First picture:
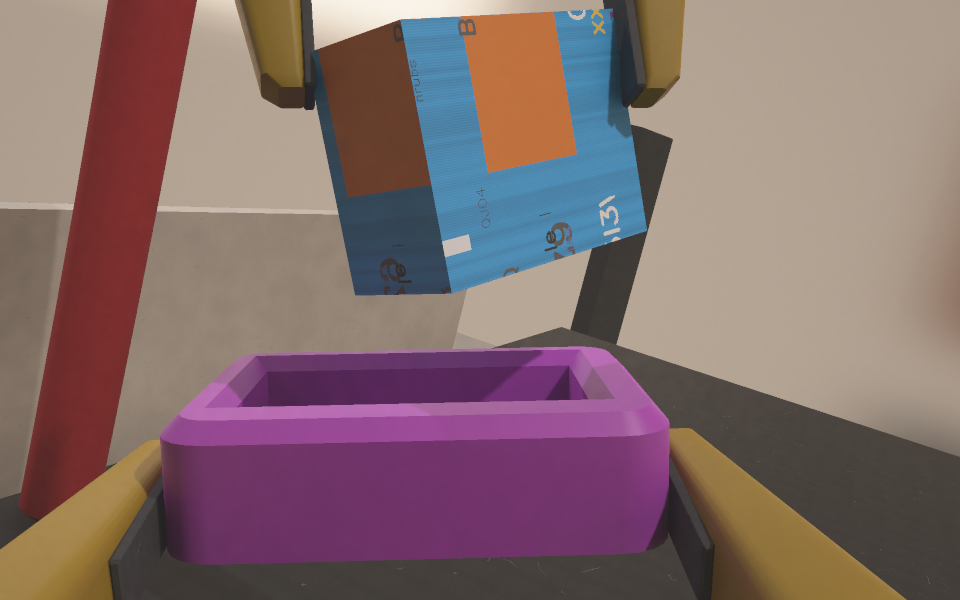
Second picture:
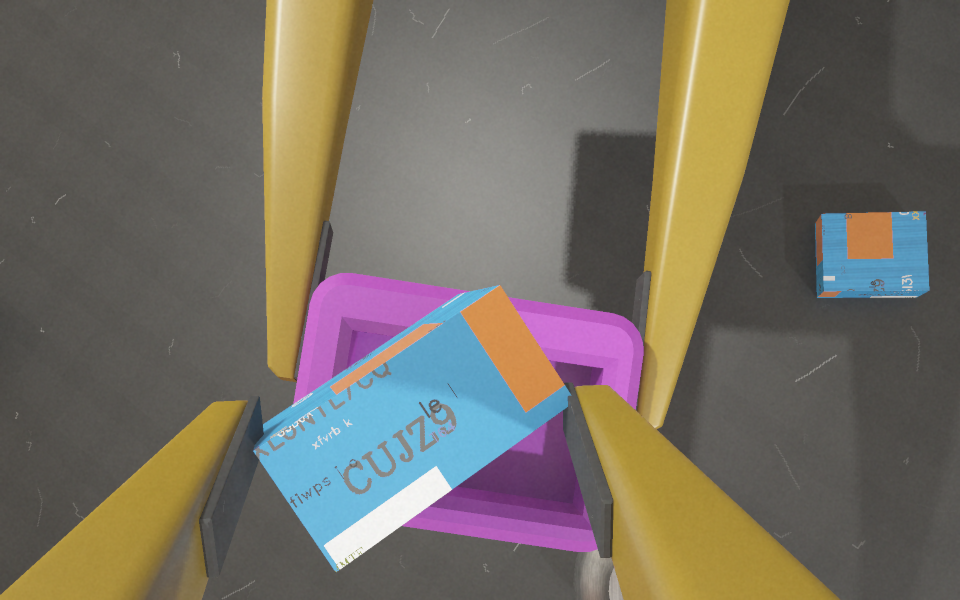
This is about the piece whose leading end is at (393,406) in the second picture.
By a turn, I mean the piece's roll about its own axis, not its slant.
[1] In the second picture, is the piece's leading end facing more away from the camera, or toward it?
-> Away
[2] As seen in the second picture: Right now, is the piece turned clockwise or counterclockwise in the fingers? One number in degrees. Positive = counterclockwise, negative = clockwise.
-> 31
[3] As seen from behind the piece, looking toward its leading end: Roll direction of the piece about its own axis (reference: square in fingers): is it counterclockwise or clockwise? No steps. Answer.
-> Counterclockwise
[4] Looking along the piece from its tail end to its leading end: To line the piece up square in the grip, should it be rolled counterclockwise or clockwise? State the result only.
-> Clockwise
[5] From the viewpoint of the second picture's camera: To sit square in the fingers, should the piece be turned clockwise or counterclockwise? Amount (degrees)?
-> Clockwise, 31°
